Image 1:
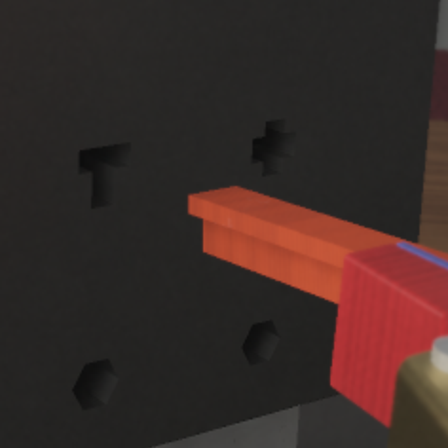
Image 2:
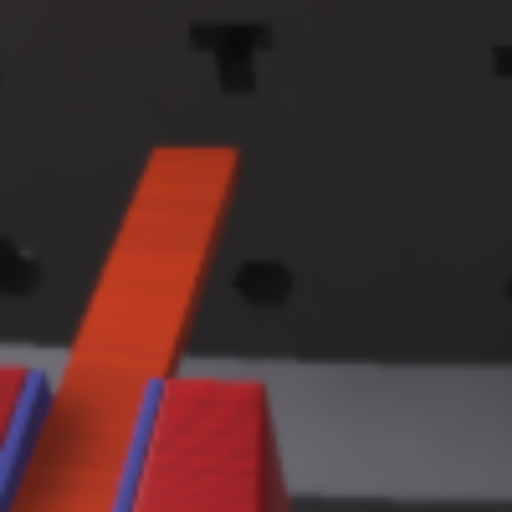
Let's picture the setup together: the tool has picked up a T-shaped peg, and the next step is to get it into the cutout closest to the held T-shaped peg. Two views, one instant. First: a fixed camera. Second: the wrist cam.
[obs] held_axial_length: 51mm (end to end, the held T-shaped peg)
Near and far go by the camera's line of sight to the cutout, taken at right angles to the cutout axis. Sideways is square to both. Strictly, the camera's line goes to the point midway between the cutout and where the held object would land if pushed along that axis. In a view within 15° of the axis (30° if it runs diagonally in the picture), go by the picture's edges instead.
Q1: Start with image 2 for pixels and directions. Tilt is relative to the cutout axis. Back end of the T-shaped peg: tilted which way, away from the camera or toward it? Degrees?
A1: Toward the camera, 3°
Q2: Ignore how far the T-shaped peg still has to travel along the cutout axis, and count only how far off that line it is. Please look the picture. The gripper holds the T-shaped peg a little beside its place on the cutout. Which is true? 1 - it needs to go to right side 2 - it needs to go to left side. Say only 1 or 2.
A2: 2
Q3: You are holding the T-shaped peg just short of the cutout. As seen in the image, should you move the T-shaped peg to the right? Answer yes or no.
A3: No
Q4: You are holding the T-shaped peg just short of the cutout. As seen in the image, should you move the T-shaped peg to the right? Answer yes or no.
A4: No
